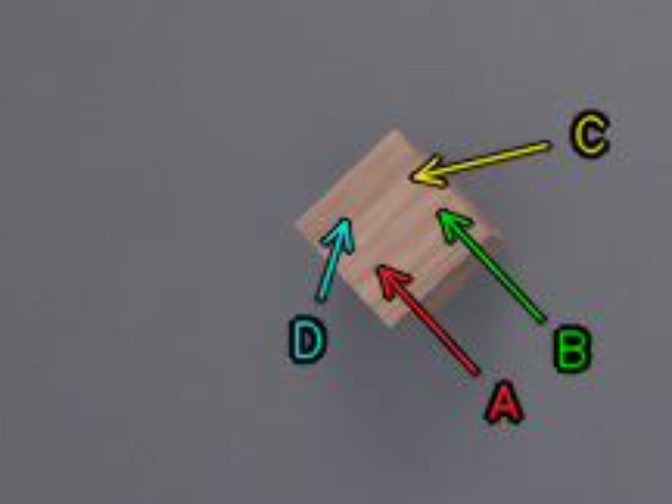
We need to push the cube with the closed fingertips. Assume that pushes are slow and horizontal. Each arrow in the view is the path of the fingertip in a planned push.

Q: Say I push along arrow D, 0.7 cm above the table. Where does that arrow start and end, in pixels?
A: From [320, 298] to [344, 222]

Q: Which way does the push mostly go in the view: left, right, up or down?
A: up

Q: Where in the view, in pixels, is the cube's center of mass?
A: [408, 234]

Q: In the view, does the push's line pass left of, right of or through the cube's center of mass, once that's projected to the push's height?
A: Left of it

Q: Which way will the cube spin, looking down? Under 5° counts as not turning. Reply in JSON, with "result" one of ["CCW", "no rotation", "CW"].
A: {"result": "CW"}
